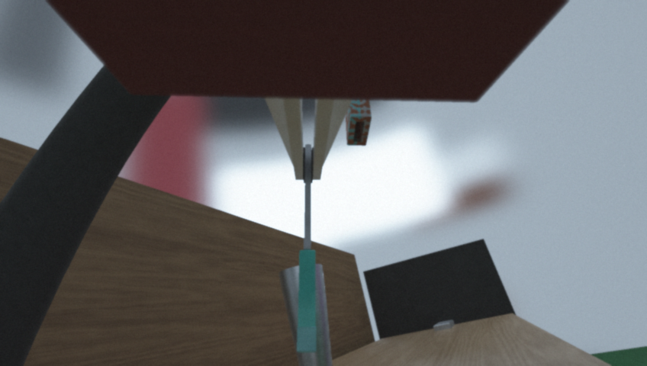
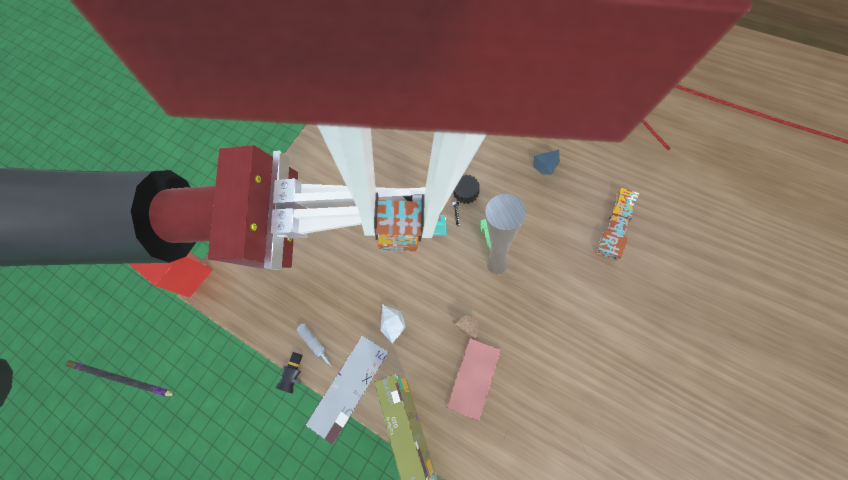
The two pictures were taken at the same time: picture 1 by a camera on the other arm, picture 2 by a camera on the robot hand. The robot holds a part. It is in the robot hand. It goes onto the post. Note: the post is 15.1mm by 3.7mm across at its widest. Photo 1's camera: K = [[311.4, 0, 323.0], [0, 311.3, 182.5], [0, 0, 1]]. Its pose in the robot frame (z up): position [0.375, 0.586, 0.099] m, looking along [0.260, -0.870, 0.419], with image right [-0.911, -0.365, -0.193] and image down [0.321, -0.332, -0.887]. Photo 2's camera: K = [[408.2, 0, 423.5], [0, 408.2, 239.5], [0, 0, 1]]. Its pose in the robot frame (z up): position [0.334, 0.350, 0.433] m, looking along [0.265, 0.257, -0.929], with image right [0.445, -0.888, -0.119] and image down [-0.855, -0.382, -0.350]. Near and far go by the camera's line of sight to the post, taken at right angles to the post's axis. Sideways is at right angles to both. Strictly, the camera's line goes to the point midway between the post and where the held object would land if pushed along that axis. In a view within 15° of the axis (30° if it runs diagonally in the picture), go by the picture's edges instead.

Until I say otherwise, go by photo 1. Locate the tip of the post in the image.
(308, 150)
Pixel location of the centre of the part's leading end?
(358, 132)
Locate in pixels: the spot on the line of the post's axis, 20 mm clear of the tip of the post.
(308, 124)
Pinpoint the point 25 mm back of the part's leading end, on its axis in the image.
(356, 104)
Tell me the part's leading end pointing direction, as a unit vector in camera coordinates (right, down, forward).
[-0.01, 0.80, -0.60]
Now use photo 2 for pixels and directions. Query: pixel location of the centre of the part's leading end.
(397, 241)
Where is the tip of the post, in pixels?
(424, 196)
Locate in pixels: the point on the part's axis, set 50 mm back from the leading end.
(398, 227)
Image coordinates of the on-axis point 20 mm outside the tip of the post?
(420, 186)
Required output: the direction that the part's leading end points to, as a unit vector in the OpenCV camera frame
[-0.07, 0.14, 0.99]
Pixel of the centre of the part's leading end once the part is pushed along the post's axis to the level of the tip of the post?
(398, 242)
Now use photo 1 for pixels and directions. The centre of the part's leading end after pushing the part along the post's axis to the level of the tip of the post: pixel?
(358, 136)
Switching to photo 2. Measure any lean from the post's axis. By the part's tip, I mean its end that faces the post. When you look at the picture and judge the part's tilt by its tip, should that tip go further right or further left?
The tip should go further right.
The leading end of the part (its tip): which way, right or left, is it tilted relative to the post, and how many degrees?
Left, 7°
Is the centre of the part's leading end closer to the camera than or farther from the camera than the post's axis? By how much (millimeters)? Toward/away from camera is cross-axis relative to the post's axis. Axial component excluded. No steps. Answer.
closer, 18.0 mm
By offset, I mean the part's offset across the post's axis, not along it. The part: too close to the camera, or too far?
Too close
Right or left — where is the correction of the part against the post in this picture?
Right
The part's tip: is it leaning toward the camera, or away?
away
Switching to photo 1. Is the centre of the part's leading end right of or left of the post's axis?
right
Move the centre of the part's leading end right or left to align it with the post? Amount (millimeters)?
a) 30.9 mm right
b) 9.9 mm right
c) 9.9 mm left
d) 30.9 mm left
d
